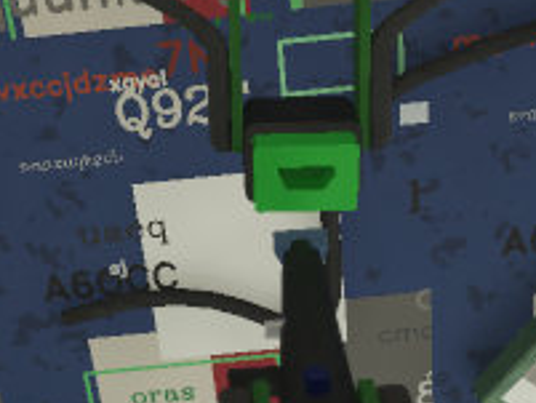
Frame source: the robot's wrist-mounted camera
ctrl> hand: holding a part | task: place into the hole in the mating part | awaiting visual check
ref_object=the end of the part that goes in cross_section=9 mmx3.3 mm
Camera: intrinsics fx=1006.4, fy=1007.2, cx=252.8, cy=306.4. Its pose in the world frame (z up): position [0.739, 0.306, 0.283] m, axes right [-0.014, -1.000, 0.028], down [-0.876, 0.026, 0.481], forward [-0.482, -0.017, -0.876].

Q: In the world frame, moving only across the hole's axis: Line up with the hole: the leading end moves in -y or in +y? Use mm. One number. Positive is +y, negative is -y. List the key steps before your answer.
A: Move right ≈ 2.9 mm, along [0.17, -0.98, 0.00]
Move away from the camera ≈ -8.0 mm, along [-0.98, -0.17, 0.00]
y: 2.9 × -0.98 + -8.0 × -0.17 = -1.5 mm
Final answer: -1.5
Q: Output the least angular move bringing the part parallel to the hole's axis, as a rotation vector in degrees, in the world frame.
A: [2, -3, 0]
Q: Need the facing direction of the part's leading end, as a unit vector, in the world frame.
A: [-0.05, -0.03, -1.00]
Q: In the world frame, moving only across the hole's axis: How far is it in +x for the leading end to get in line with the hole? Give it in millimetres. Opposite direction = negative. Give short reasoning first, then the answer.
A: Move right ≈ 2.9 mm, along [0.17, -0.98, 0.00]
Move away from the camera ≈ -8.0 mm, along [-0.98, -0.17, 0.00]
x: 2.9 × 0.17 + -8.0 × -0.98 = 8.3 mm
Final answer: 8.3
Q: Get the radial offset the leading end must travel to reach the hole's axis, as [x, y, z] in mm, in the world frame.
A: [8.4, -1.5, 0.0]
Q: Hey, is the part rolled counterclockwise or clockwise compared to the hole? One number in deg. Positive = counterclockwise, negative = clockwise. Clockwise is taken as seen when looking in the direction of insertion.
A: 4
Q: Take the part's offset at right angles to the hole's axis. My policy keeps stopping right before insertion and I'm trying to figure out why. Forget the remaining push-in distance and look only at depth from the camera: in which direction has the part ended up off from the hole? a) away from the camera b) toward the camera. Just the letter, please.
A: a
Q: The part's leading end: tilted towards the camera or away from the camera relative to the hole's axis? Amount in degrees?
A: away, 3 degrees
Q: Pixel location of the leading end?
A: (299, 237)
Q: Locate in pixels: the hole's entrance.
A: (306, 179)
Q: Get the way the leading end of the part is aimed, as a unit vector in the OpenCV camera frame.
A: [0.00, -0.43, 0.90]
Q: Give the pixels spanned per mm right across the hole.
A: 5.9
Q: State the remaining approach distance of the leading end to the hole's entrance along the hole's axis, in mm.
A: 5.4 mm
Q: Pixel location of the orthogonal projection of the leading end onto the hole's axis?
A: (308, 191)
